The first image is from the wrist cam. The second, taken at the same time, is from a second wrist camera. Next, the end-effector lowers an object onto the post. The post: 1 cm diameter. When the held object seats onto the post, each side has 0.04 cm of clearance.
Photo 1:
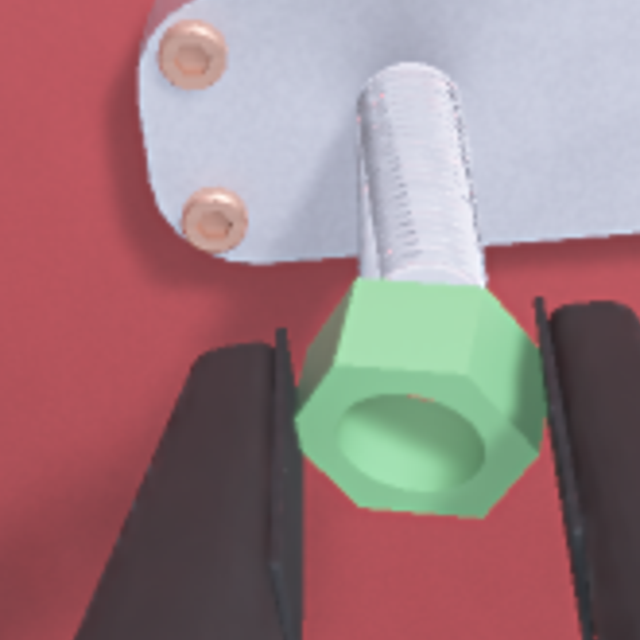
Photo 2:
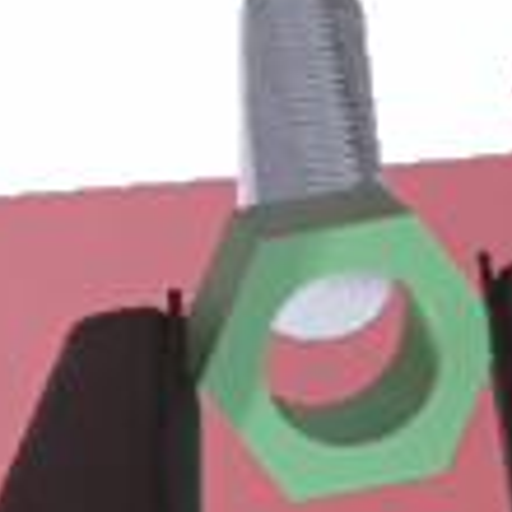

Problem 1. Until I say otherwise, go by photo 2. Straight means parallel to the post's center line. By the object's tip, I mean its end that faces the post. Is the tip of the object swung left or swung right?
It's swung left.

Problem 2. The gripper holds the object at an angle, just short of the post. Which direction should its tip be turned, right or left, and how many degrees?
Right, 12.8 degrees

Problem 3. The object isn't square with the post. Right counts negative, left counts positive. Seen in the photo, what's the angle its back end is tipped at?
-12.8°

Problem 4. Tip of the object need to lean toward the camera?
Yes
